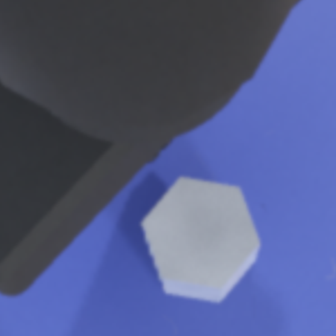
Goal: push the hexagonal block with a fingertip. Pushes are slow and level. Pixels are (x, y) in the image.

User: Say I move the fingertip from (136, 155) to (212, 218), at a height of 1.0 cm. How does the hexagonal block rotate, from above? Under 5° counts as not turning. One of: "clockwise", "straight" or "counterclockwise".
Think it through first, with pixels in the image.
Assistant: In the image, it goes mostly right.
The center of mass is at (200, 242).
The push's line passes above the center of mass.
Pushing right, above the center of mass, turns it clockwise.
Answer: clockwise
